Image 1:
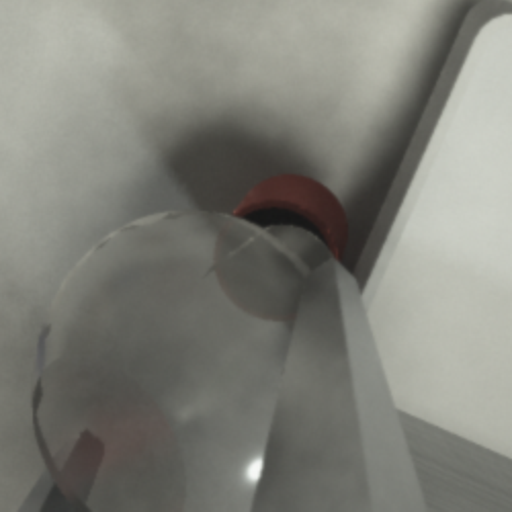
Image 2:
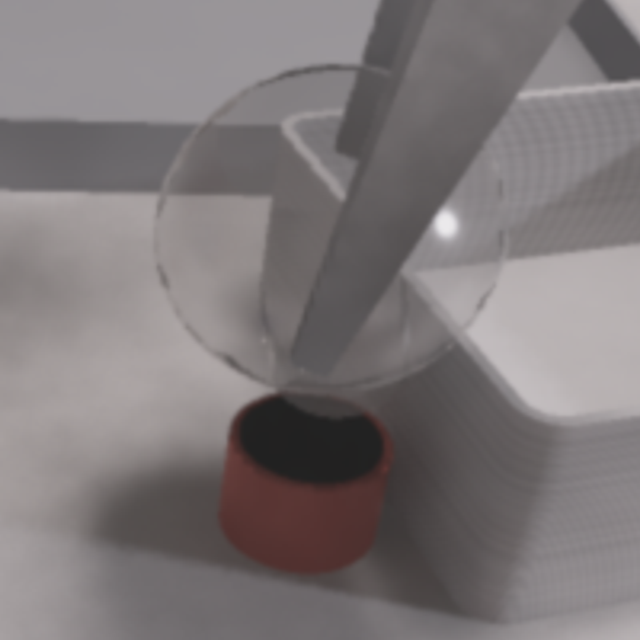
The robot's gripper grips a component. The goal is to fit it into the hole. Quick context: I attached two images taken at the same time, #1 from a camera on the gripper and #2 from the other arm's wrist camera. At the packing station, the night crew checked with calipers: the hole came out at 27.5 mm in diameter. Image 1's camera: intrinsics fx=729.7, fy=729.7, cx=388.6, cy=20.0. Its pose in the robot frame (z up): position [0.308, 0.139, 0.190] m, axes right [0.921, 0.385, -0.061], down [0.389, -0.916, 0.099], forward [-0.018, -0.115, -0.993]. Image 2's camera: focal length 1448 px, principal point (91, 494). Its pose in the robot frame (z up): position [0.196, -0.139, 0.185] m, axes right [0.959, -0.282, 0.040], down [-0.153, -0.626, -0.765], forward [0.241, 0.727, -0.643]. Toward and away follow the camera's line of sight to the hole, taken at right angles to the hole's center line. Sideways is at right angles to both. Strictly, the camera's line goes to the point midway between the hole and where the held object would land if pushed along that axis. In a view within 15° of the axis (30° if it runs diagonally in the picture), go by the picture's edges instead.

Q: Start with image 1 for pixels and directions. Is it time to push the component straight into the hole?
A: No. Tilt the component's tail end 16.8° right and 12.6° to the near side, pivoting on its leading end. Move the component 6 mm left and 5 mm to the far side. Then slide it straight in.
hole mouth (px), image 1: (275, 261)
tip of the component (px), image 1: (295, 276)
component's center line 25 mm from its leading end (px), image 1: (228, 337)
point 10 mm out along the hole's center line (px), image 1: (266, 280)
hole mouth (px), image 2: (311, 437)
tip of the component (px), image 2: (339, 363)
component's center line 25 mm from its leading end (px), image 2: (331, 273)
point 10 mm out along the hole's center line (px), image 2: (318, 394)
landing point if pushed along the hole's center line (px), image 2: (329, 418)
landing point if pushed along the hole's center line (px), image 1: (304, 253)
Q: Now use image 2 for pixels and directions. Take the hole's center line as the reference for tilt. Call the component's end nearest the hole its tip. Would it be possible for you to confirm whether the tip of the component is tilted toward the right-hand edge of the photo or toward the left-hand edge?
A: It is tilted toward the right-hand edge.
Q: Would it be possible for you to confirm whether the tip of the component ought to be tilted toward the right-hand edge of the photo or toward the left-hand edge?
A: It ought to be tilted toward the left-hand edge.
